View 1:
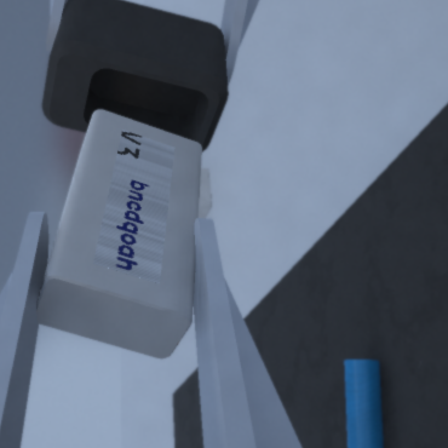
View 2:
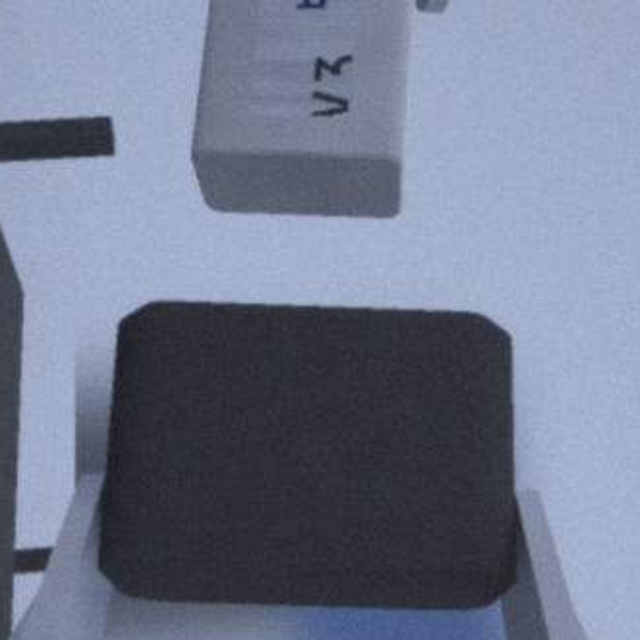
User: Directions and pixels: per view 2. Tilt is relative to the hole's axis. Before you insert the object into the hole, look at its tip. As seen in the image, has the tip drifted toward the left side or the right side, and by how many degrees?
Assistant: The left side, 3 degrees
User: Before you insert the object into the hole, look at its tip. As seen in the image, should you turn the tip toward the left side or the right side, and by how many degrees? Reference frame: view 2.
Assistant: The right side, 3 degrees
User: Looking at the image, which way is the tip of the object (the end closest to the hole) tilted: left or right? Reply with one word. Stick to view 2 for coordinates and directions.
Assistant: left
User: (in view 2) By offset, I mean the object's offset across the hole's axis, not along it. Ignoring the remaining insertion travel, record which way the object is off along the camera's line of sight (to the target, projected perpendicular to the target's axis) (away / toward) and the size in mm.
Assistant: Toward, 2.5 mm
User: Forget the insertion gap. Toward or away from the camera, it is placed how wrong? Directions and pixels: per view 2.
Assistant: Too much toward the camera
